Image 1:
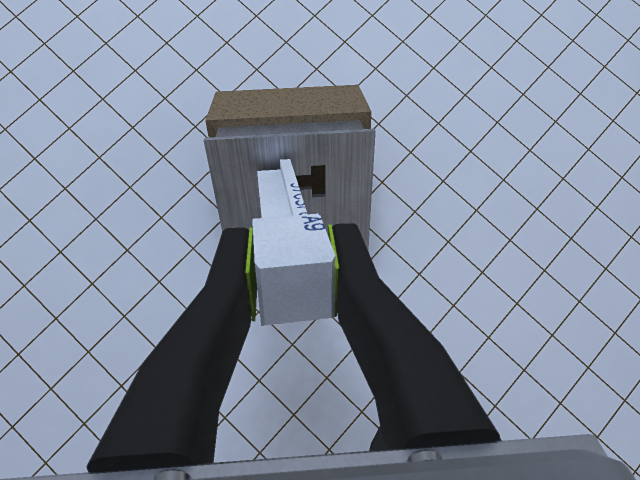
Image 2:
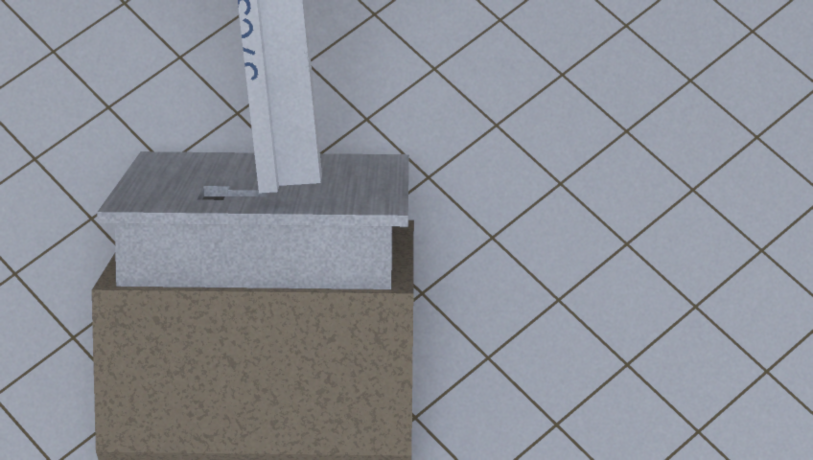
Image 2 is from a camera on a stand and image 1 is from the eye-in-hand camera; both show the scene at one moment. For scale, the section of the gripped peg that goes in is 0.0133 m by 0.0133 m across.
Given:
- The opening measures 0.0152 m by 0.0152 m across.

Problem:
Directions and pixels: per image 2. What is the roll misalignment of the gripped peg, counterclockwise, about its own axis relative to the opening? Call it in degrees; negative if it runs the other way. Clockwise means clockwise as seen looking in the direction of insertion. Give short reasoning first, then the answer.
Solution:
Across its tip, its midline runs from (262, 182) to (321, 179)
Matched to the opening, that would run from (261, 183) to (321, 178)
So it's rolled about 2° clockwise
Final answer: -2

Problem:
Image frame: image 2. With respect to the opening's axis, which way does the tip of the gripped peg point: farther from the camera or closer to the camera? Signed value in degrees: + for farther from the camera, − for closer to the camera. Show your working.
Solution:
Tip at (291, 181)
30 mm back along its center line: (278, 51)
If it were straight, that would be at (291, 47)
The difference has a component of 2.4 px closer to the camera
At about 0.63 px/mm, that's 2.4 / 0.63 = 3.8 mm
Its tail end leans asin(3.8 / 30) = 7° that way, so its tip points farther from the camera
Final answer: 7

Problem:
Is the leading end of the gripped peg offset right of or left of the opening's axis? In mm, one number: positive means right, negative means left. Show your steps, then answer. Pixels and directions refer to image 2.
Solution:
Tip at (291, 181), opening at (233, 193)
Gap along the axis ≈ 4.2 mm
Pushed straight in, it lands at (291, 199)
Its miss has a component of 57.7 px right
Scale that way ≈ 4.46 px/mm
Offset = 57.7 / 4.46 = 12.9 mm
Final answer: 12.9

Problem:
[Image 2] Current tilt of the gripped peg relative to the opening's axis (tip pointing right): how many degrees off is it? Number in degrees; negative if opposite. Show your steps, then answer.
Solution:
Tip at (291, 181)
30 mm back along its center line: (278, 51)
If it were straight, that would be at (291, 47)
The difference has a component of 13.5 px left
At about 4.59 px/mm, that's 13.5 / 4.59 = 2.9 mm
Its tail end leans asin(2.9 / 30) = 6° that way, so its tip points right
Final answer: 6

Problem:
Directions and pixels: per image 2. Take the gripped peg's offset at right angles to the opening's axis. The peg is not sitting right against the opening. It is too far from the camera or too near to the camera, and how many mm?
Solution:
Too near to the camera, by 7.2 mm.

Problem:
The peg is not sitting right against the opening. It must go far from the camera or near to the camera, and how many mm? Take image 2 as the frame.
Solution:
Far from the camera, by 7.2 mm.
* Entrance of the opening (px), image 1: (307, 182)
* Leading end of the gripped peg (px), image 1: (274, 176)
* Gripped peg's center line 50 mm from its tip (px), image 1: (285, 234)
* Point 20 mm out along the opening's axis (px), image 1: (310, 208)
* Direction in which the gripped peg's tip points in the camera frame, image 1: [-0.16, -0.49, 0.86]
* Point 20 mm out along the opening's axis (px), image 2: (233, 105)
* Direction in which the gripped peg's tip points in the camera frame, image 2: [0.08, 0.93, 0.35]
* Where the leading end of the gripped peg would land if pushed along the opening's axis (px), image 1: (274, 171)
